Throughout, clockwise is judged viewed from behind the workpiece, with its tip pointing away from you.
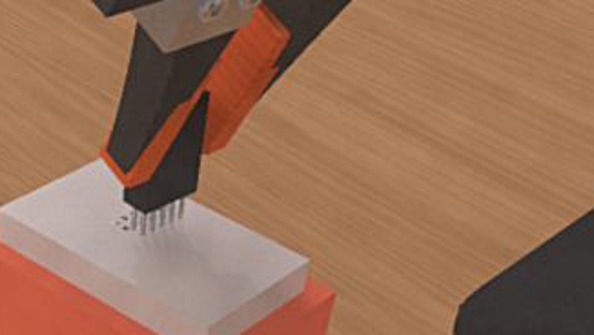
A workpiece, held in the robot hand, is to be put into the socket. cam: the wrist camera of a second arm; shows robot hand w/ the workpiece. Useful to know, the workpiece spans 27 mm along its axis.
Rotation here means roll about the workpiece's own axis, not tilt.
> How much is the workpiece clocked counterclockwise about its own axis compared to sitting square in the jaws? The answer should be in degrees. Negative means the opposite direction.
0.0
